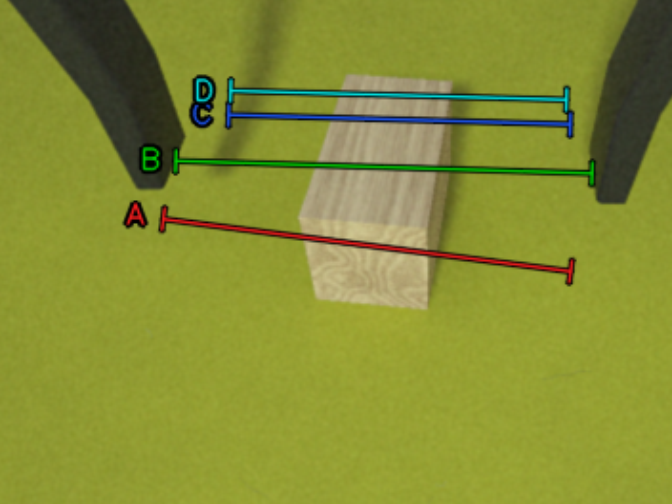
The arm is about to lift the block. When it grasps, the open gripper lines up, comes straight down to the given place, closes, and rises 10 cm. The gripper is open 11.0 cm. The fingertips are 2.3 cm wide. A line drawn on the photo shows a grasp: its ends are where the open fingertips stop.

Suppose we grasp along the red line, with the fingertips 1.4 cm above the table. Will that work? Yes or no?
Yes
